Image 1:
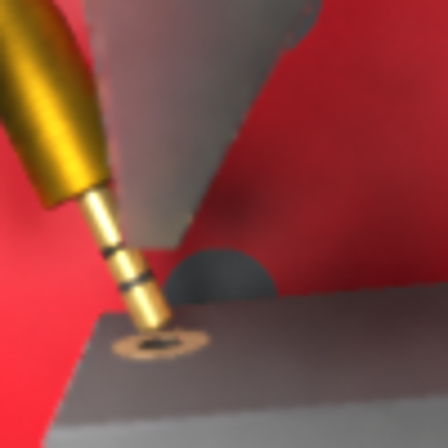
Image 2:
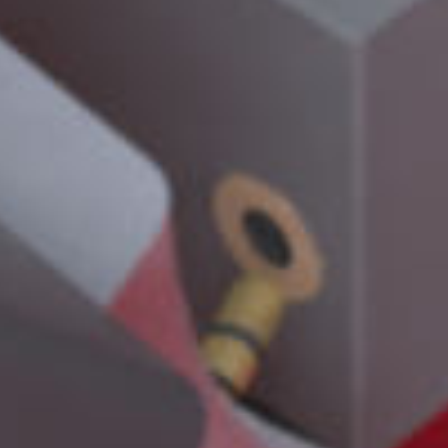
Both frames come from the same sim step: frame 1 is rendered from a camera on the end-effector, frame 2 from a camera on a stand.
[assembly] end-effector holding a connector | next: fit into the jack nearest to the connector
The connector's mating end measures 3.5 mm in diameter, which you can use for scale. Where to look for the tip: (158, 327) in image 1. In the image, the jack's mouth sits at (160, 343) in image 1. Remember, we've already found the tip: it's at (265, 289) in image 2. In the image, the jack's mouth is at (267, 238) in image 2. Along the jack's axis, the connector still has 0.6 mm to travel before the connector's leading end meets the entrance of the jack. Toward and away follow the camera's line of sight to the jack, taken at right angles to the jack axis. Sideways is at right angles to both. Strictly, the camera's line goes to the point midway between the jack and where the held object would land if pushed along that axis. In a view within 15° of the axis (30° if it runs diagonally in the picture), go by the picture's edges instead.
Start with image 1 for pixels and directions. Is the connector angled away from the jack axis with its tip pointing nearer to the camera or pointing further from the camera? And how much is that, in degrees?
Nearer, 8.3°

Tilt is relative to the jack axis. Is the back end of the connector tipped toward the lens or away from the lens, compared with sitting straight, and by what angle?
Away from the lens, 8.3°

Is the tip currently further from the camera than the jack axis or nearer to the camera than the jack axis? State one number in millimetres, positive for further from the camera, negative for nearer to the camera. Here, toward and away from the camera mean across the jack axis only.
4

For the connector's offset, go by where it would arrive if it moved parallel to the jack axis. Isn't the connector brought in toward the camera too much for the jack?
No

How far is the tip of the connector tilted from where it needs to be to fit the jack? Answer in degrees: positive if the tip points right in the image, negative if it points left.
+19.8°
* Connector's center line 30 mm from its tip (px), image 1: (11, 25)
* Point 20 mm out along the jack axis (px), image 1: (136, 114)
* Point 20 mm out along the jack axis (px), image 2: (26, 418)
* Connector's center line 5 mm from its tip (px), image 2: (231, 352)
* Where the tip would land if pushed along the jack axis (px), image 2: (272, 284)
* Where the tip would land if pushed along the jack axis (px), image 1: (158, 333)
